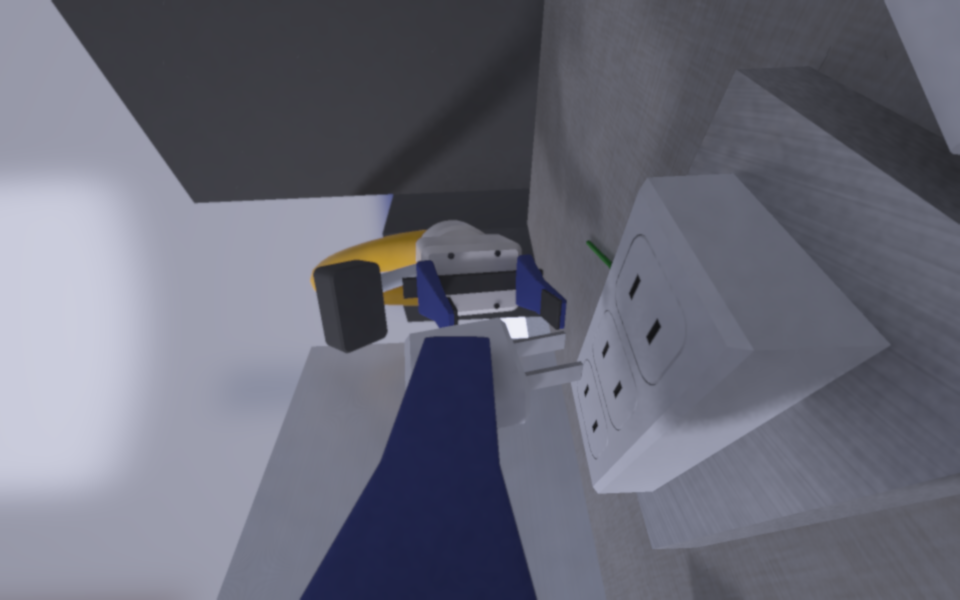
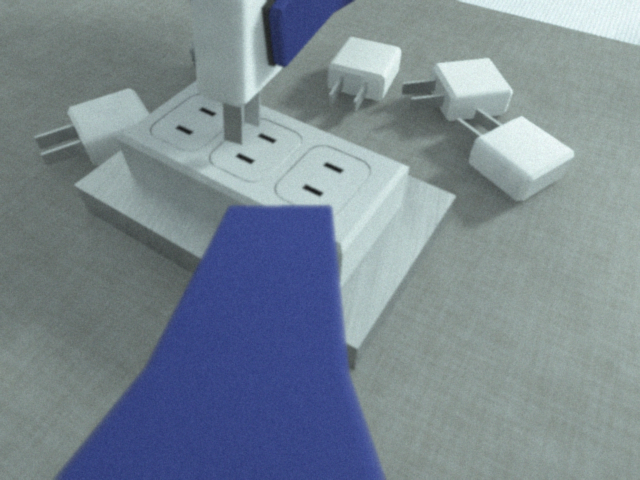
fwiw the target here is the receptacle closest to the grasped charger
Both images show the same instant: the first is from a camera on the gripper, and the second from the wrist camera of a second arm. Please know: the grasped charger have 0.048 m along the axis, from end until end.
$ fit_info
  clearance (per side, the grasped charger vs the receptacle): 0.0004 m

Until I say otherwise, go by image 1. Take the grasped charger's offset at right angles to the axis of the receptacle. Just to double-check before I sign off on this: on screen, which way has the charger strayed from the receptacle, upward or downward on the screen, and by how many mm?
Upward, 4.6 mm
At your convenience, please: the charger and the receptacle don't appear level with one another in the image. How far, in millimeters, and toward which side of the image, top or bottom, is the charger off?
Toward the top, 4.6 mm
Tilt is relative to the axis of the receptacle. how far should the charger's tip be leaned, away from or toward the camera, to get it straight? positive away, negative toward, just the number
-4.8°
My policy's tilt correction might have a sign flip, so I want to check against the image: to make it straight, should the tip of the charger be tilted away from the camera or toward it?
The tip should be tilted toward the camera.
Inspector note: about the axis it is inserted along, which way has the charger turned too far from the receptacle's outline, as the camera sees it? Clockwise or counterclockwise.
counterclockwise
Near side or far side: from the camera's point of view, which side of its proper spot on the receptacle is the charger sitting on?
Far side
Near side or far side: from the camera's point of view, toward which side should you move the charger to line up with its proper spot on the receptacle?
Near side
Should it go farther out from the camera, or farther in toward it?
Farther in toward the camera, 2.1 mm.
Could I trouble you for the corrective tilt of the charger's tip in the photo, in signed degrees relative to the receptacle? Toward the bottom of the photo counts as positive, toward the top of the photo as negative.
+8.4°
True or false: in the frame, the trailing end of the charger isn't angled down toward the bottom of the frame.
False
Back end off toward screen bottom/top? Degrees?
Toward screen bottom, 8.4°
